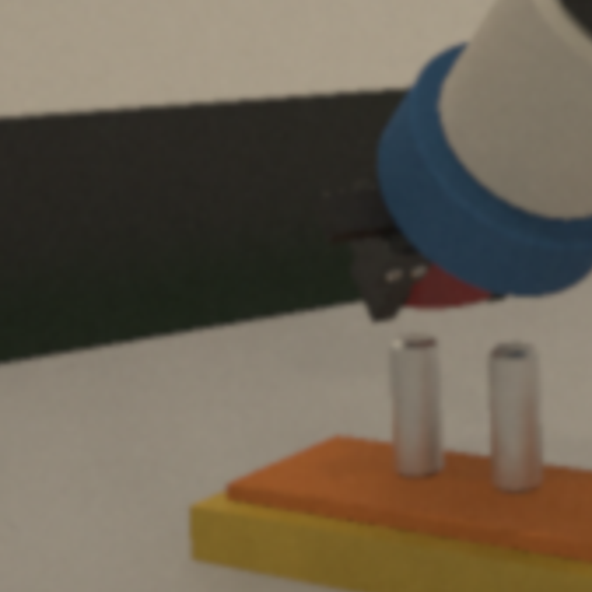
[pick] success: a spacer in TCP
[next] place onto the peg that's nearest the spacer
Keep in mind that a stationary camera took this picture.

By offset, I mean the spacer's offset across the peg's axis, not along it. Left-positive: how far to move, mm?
8 mm
